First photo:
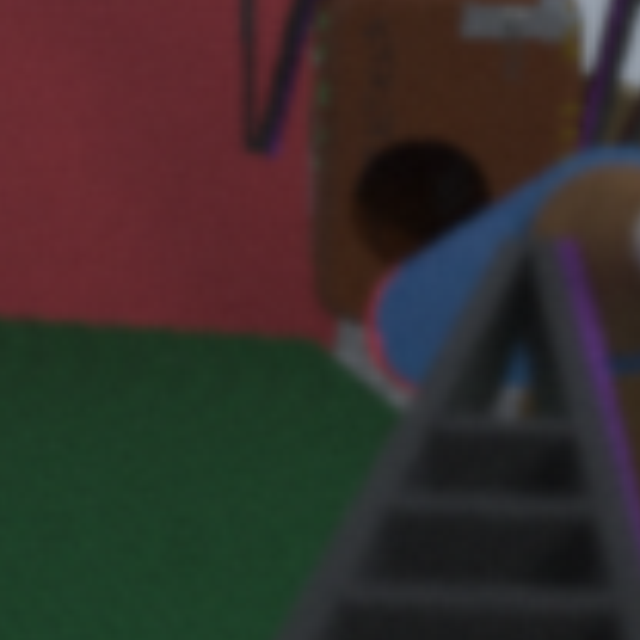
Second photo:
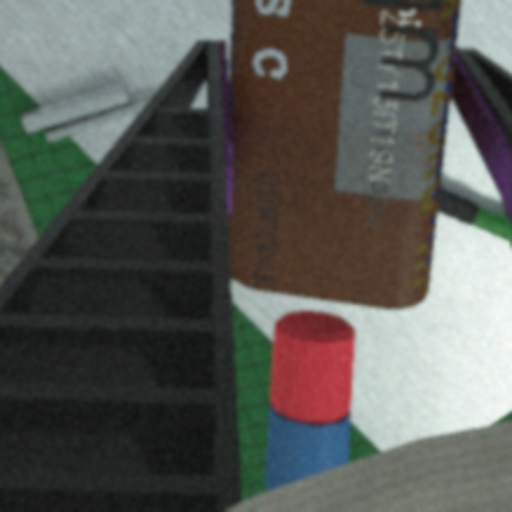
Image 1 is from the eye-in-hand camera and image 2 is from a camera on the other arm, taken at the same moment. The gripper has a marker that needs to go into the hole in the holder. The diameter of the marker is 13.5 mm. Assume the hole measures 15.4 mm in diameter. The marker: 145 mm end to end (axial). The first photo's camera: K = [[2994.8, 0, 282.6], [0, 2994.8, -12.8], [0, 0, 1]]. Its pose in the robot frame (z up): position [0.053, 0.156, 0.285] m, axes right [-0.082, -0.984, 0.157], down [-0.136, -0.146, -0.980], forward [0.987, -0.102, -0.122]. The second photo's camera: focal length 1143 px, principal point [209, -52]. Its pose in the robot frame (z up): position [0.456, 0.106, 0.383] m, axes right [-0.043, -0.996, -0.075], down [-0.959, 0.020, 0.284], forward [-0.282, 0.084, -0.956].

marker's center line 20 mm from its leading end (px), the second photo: [308, 441]
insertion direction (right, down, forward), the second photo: [0.02, -0.93, -0.37]
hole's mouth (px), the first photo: [421, 205]
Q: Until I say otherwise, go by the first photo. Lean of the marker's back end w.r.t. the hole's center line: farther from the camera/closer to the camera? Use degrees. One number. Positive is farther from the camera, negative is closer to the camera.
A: -20
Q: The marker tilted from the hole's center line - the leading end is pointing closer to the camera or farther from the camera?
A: farther
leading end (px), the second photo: [315, 322]
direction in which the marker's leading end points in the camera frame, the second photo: [0.06, -1.00, -0.02]
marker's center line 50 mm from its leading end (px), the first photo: [488, 307]
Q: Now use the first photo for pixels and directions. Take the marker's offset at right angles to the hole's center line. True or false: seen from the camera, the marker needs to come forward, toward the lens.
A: True
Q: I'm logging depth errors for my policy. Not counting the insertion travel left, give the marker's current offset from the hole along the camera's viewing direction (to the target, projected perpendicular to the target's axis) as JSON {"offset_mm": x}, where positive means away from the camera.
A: {"offset_mm": 5}
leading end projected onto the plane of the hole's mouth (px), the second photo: [324, 186]
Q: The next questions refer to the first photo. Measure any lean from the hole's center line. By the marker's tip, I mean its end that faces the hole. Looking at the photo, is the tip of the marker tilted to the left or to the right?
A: To the left.
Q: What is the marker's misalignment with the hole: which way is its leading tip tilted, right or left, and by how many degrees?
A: Left, 6 degrees
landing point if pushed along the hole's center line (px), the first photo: [420, 248]
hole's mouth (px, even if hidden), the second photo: [320, 203]
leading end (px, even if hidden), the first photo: [431, 328]
